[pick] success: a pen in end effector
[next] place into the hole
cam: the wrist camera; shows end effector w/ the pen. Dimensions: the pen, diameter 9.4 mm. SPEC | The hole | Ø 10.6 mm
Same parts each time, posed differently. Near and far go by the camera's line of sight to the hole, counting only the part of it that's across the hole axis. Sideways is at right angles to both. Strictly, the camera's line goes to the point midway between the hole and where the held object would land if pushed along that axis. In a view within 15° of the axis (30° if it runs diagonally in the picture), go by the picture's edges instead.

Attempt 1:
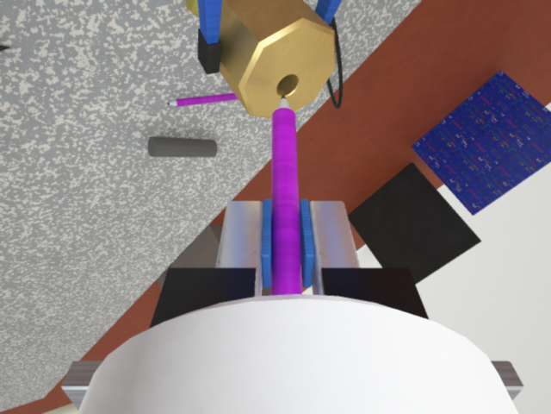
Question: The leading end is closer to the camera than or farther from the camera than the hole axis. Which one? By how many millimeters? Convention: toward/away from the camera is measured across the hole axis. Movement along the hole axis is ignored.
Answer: closer, 4 mm

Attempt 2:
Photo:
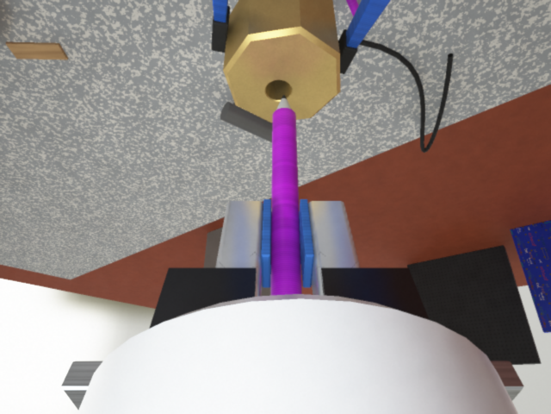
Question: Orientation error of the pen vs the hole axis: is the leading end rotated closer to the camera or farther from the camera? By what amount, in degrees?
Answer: 0°
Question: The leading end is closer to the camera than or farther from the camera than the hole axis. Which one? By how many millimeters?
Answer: farther, 2 mm

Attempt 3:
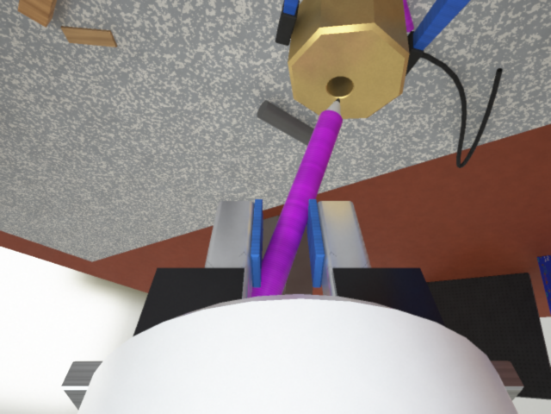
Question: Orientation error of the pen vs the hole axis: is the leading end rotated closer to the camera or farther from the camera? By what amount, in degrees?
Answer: 0°
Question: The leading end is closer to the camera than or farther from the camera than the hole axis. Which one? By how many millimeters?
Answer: farther, 2 mm

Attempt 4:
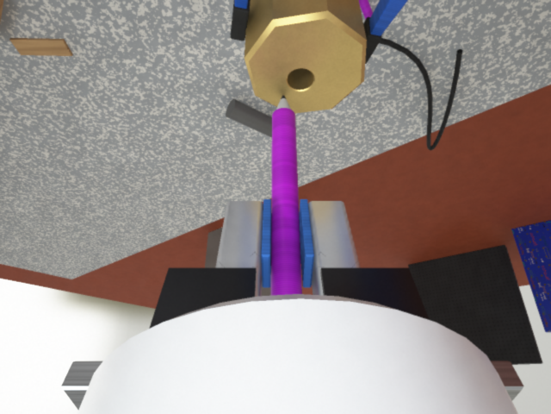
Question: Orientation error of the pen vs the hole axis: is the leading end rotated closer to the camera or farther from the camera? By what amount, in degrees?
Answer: 0°
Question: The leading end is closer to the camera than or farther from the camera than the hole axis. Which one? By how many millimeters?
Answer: farther, 8 mm

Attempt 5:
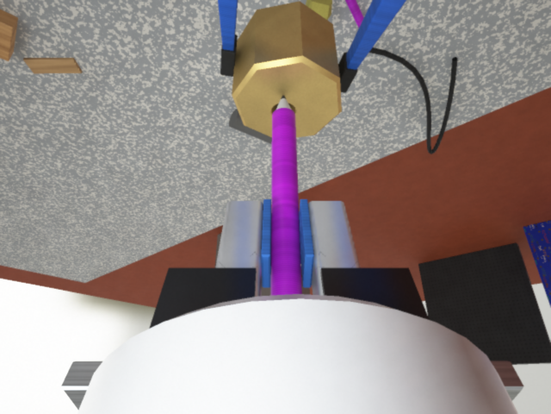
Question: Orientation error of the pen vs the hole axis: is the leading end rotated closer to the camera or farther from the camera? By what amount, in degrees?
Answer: 0°
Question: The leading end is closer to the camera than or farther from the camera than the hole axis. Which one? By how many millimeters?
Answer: closer, 9 mm

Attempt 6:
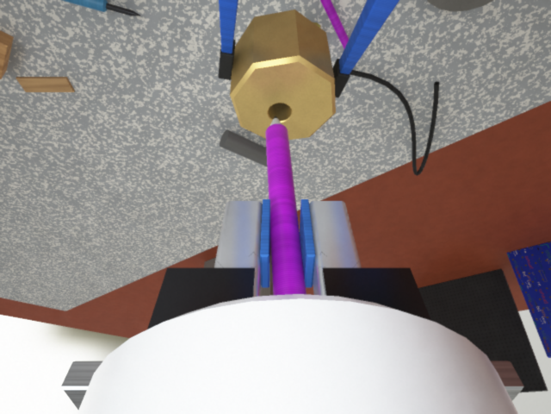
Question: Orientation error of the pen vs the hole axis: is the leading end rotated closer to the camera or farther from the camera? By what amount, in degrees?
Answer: farther, 7°
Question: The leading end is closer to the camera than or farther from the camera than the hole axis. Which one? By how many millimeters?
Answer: closer, 2 mm

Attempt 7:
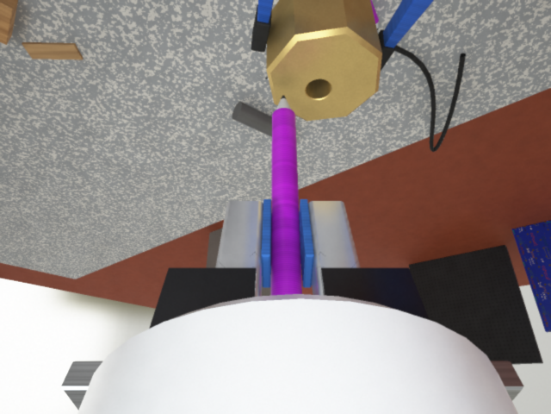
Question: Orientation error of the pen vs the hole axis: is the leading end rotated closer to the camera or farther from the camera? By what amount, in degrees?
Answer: 0°

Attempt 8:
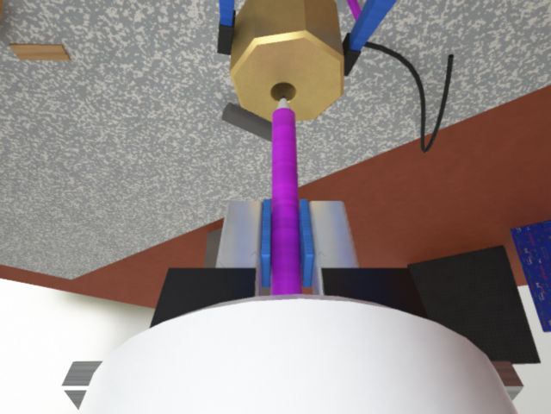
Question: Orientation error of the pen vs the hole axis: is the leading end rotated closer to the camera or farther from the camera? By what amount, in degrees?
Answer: 0°
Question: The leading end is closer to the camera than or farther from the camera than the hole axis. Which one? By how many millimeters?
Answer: 0 mm
